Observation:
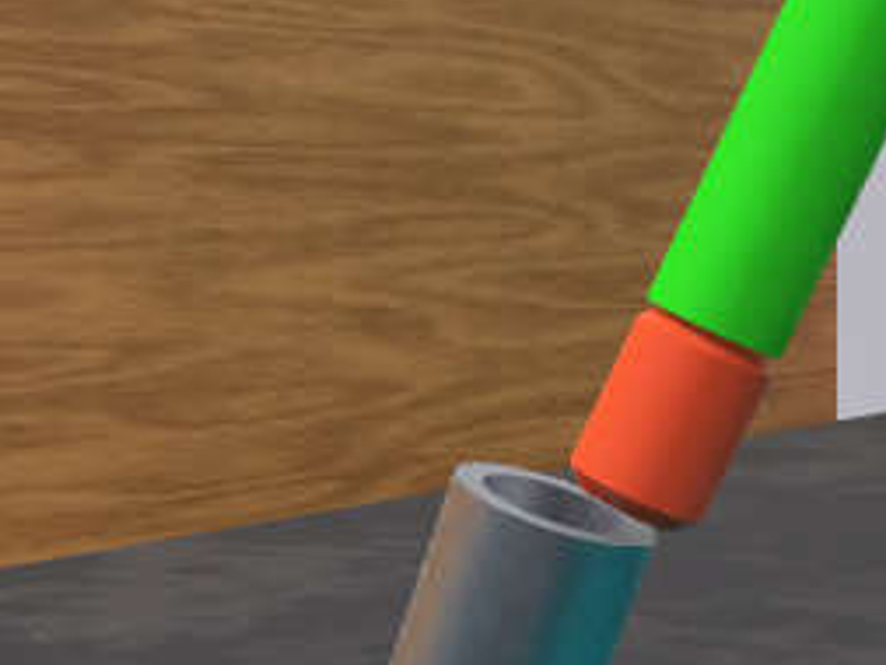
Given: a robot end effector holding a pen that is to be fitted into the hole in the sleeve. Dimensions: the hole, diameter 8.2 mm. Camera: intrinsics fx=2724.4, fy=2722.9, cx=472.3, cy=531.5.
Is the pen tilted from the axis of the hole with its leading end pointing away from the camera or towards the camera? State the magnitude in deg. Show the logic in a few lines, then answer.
If it were straight, the pen would be seen about 77° from end-on
It's seen about 83° from end-on
Its rear end leans 83 - 77 = 6° away from the camera, so its leading end points towards the camera
Final answer: 6 degrees towards
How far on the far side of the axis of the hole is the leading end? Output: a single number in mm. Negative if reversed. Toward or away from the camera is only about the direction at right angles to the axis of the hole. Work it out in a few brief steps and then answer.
Leading end at (628, 508), hole at (555, 503)
Gap along the axis ≈ 1.5 mm
Pushed straight in, it lands at (618, 535)
Its miss has a component of 9.1 px towards the camera
Scale that way ≈ 4.45 px/mm
Offset = 9.1 / 4.45 = 2.0 mm
Final answer: -2.0
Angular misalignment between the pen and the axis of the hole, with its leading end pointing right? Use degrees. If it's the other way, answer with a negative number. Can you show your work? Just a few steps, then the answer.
Leading end at (628, 508)
20 mm back along its center line: (793, 160)
If it were straight, that would be at (756, 146)
The difference has a component of 40.3 px right
At about 19.59 px/mm, that's 40.3 / 19.59 = 2.1 mm
Its rear end leans asin(2.1 / 20) = 6° that way, so its leading end points left
Final answer: -6
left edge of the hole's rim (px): (483, 478)
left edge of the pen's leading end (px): (579, 485)
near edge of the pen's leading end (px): (627, 515)
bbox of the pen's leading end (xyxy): [579, 485, 677, 532]
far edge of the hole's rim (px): (562, 487)
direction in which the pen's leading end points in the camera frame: [-0.42, 0.90, 0.16]
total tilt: 8 degrees
